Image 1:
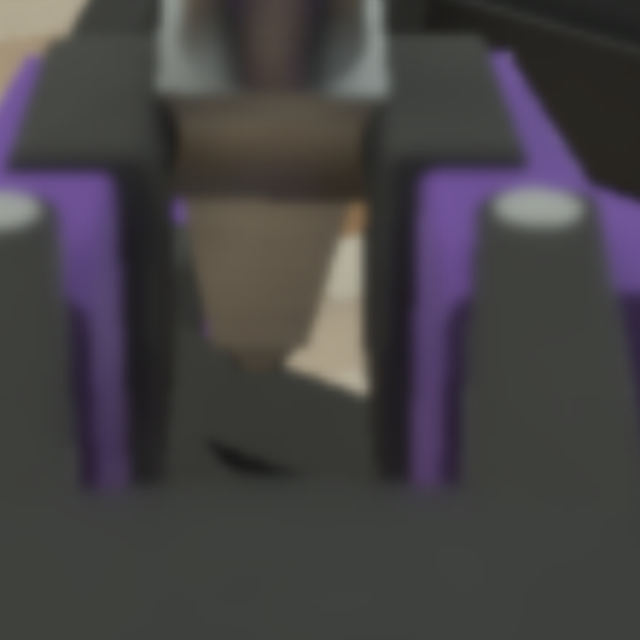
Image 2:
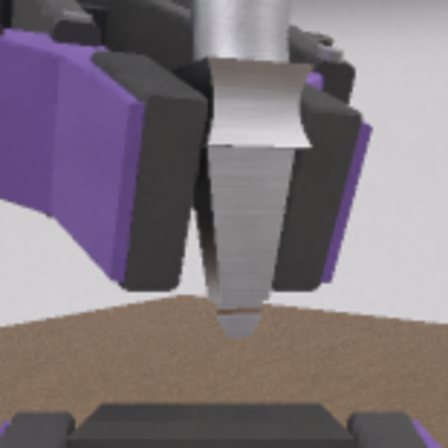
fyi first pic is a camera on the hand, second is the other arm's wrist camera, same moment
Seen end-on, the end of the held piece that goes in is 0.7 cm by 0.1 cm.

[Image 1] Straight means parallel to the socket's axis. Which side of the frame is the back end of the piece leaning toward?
Right

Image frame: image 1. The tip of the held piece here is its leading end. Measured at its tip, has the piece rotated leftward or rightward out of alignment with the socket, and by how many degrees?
Leftward, 2°

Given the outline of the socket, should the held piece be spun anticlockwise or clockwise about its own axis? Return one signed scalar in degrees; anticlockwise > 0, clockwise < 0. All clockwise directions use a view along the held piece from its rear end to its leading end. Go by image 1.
-25

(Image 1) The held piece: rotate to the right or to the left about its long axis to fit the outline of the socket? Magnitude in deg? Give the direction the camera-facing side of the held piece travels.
Left, 25°

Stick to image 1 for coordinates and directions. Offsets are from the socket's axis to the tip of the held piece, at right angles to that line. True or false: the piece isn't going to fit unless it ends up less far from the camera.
True

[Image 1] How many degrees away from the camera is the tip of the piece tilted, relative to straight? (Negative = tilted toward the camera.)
-4°

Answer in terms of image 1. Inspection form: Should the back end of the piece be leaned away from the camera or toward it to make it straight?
The back end should be leaned 4° toward the camera.
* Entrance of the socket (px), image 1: [250, 465]
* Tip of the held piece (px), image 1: [258, 369]
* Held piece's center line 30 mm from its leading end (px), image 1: [270, 83]
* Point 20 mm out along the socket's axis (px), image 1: [247, 318]
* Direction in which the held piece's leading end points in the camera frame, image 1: [-0.06, 0.72, 0.69]
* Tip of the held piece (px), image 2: [238, 337]
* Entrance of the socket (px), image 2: [236, 411]
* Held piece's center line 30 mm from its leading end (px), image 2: [240, 104]
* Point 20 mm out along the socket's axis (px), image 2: [237, 270]
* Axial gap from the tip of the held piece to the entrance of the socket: 10.8 mm
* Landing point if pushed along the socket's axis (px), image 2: [237, 413]
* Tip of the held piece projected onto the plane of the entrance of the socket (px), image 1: [259, 444]

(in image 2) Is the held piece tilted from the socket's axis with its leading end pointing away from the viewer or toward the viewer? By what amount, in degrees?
Away, 5°

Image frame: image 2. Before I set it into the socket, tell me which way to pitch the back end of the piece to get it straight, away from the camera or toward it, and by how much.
Away from the camera by 5°
